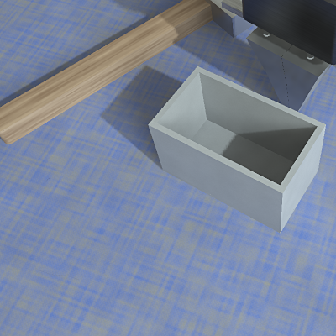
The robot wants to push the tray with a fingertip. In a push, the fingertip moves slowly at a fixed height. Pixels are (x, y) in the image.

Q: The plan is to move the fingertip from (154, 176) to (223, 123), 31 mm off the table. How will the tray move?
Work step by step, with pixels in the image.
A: In the image, it goes mostly right.
The center of mass is at (238, 152).
The push's line passes above the center of mass.
Pushing right, above the center of mass, turns it clockwise.
Answer: It slides, and turns clockwise by about 30° (seen from above).
